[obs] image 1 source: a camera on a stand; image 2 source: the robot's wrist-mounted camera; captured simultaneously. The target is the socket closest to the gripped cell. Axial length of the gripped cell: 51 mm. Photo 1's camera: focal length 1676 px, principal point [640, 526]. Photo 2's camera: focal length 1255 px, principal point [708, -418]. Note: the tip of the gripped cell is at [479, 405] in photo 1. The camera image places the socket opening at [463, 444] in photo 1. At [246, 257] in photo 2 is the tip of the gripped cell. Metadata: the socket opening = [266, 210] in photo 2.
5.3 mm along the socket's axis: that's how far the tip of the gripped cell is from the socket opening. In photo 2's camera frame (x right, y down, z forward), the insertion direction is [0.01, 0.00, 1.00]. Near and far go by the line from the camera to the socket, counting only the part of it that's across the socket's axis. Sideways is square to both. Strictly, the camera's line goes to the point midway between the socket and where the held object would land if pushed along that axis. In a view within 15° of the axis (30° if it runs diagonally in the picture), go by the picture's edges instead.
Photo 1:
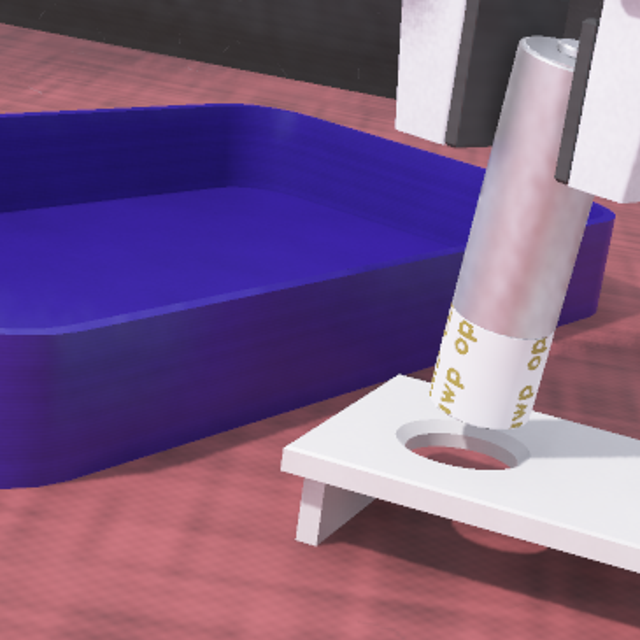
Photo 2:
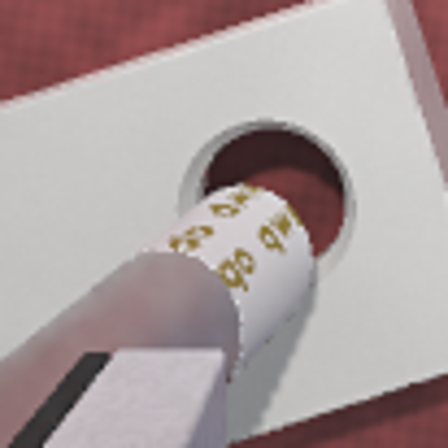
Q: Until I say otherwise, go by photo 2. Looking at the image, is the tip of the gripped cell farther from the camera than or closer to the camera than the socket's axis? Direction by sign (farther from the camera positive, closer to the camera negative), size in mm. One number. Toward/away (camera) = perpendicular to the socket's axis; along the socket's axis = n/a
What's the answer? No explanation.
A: 1.7

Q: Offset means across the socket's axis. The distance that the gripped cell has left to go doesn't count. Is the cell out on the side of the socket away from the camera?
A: Yes

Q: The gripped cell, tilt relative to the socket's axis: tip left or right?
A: Right

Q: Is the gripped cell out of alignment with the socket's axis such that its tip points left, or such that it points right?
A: Right
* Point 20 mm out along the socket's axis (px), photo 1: [487, 305]
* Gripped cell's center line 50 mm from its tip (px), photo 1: [575, 55]
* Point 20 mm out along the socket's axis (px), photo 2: [185, 322]
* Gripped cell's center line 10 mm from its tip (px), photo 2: [191, 308]
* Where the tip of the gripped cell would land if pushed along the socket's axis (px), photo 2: [266, 230]
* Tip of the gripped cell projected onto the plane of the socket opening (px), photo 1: [472, 441]

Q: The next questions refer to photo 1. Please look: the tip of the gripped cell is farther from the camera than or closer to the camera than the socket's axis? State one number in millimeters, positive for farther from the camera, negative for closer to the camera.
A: 1.7

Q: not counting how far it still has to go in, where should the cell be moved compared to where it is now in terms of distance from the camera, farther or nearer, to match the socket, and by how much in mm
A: nearer, 1.7 mm
